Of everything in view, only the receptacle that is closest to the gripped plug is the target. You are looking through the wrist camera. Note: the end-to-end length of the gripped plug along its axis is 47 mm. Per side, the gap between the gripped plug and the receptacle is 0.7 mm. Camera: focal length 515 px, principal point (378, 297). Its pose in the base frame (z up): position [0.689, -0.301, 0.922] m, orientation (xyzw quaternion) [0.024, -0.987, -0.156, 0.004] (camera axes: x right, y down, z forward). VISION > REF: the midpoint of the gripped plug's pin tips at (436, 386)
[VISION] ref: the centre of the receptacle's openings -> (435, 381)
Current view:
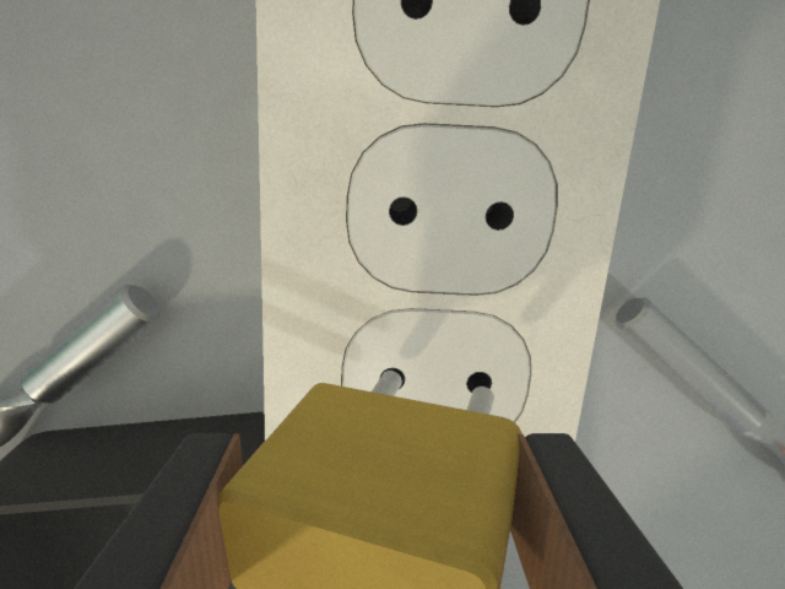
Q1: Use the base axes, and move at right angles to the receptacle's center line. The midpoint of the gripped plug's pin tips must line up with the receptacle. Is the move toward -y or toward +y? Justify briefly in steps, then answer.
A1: Move to the right ≈ 0.1 mm, along [-0.96, -0.28, 0.00]
Move further from the camera ≈ 2.6 mm, along [-0.28, 0.96, 0.00]
y: 0.1 × -0.28 + 2.6 × 0.96 = 2.5 mm
So: +y

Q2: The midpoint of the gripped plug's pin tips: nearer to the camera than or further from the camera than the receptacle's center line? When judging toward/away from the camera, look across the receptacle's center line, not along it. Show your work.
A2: Tip at (436, 386), receptacle at (435, 381)
Gap along the axis ≈ 7.1 mm
Pushed straight in, it lands at (433, 371)
Its miss has a component of 10.6 px nearer to the camera
Scale that way ≈ 4.15 px/mm
Offset = 10.6 / 4.15 = 2.6 mm
So: Nearer

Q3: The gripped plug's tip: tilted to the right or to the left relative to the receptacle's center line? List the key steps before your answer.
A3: Tip at (436, 386)
30 mm back along its center line: (388, 487)
If it were straight, that would be at (458, 482)
The difference has a component of 70.2 px to the left
At about 6.62 px/mm, that's 70.2 / 6.62 = 10.6 mm
Its back end leans asin(10.6 / 30) = 21° that way, so its tip points to the right
So: Right

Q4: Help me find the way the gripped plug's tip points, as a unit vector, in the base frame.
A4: [-0.34, -0.10, -0.94]

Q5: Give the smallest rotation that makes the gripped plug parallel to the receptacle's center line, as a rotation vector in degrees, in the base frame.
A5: [6, -20, 0]

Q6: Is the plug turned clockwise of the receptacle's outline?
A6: No.

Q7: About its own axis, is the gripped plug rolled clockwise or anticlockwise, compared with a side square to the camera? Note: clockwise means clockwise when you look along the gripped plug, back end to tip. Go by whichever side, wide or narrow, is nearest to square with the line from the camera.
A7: Anticlockwise
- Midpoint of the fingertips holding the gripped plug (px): (378, 481)
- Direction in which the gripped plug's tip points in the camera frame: [0.34, -0.37, 0.86]
